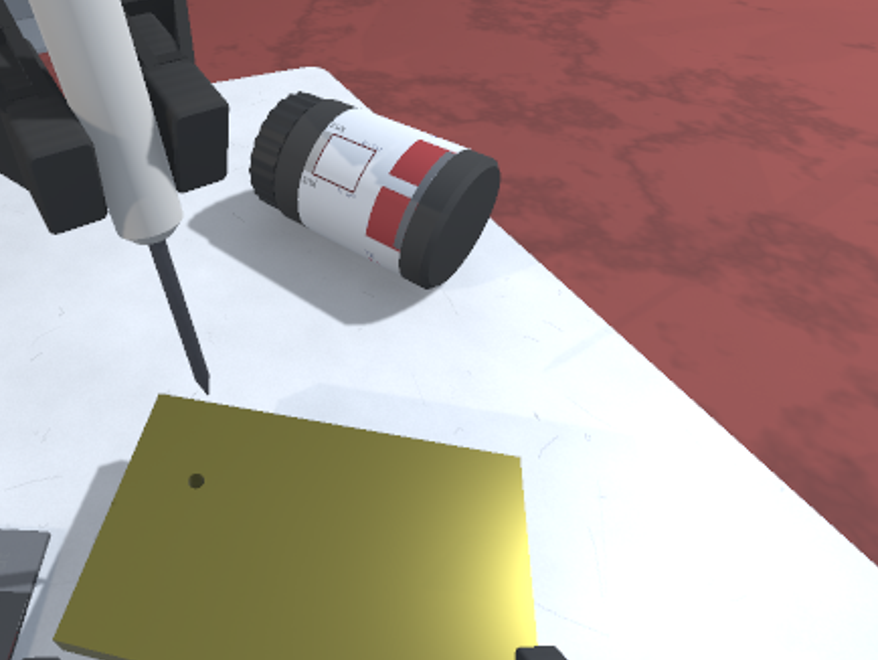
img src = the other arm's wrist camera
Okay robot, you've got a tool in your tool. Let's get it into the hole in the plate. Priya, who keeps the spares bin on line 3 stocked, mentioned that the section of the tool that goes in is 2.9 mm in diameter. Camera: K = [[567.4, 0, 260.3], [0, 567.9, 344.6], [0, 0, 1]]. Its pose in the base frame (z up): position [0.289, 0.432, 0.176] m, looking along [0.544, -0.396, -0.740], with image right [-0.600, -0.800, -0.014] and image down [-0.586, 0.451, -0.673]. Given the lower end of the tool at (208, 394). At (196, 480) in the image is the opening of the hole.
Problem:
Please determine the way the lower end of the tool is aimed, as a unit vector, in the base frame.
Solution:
[-0.25, -0.03, -0.97]
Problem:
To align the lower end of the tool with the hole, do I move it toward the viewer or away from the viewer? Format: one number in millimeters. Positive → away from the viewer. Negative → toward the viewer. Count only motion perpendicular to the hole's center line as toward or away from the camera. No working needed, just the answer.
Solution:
-3
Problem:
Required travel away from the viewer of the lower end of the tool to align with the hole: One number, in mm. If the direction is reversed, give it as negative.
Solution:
-3
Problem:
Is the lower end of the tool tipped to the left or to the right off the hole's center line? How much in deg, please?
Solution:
Right, 8°
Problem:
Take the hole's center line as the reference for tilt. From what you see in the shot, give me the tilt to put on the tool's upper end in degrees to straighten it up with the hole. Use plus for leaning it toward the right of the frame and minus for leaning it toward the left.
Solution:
8°
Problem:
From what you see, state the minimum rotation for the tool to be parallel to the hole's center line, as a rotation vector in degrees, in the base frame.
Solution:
[2, -15, 0]
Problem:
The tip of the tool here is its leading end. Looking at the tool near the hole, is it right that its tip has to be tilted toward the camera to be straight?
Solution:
No
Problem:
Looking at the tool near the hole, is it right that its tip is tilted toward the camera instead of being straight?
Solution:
Yes
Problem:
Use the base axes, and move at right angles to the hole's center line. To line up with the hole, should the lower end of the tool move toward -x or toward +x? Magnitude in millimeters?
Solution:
0 mm
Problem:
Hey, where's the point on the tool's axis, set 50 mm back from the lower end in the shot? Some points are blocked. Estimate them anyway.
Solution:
(121, 137)
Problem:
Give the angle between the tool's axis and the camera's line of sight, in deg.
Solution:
51°
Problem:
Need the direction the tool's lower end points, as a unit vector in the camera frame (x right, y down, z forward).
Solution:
[0.19, 0.78, 0.59]
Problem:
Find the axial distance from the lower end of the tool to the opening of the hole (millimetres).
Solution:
27 mm
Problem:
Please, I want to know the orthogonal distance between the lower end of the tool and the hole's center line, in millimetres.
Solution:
6 mm
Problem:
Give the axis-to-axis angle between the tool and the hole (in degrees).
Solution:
15°
